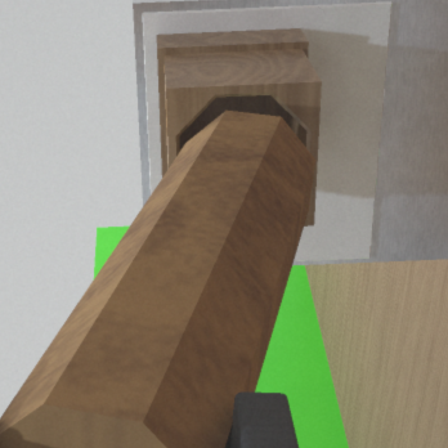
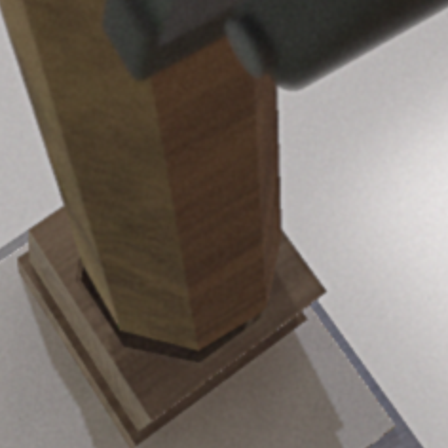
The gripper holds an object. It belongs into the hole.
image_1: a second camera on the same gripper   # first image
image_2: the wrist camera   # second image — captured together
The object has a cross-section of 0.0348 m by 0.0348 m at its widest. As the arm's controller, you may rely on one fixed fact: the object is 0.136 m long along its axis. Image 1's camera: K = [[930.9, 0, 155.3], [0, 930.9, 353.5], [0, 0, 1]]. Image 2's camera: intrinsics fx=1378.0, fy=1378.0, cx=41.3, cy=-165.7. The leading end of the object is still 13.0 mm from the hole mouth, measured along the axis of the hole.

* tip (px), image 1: (247, 177)
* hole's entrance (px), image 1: (243, 159)
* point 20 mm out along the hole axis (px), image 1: (249, 185)
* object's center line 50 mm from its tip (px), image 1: (209, 257)
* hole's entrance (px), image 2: (176, 260)
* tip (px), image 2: (181, 249)
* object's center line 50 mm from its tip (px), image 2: (160, 127)
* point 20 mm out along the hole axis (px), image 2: (186, 241)
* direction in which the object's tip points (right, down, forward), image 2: [0.15, 0.62, 0.77]
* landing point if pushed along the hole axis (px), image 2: (175, 260)
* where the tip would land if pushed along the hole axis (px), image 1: (243, 160)

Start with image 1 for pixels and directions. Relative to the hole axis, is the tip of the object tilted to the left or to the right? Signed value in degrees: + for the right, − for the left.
15

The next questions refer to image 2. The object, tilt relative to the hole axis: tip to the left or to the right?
right

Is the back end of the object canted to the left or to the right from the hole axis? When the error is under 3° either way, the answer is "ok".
left
